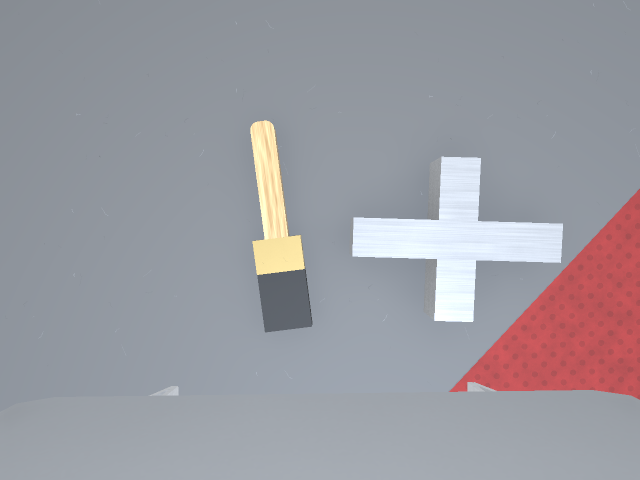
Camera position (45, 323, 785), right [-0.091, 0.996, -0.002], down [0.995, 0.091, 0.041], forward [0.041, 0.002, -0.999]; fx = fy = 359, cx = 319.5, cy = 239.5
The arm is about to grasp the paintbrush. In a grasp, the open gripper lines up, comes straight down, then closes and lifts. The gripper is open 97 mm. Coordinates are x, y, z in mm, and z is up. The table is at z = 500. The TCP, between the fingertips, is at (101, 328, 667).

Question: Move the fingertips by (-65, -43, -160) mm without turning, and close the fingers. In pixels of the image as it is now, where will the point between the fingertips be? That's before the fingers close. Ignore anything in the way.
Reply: (273, 207)

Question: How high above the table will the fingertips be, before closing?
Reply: 7 mm

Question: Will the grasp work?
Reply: Yes.

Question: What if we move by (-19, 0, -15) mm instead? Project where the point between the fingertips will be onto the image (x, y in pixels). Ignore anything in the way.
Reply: (327, 322)

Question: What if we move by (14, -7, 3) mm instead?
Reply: (297, 433)
